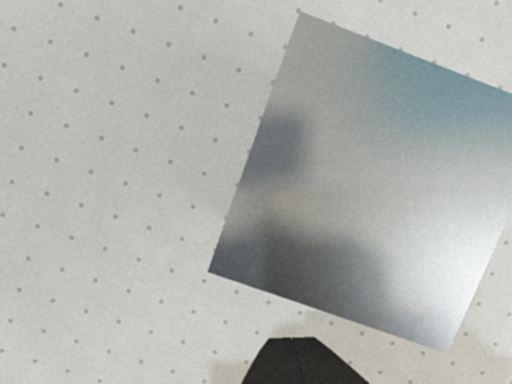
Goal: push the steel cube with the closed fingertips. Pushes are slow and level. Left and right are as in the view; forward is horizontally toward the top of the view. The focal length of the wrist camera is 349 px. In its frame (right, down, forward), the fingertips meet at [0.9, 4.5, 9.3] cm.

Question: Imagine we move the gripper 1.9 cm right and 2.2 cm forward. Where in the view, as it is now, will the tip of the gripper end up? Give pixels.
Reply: [366, 282]

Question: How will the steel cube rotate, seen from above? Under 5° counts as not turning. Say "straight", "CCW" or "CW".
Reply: CCW
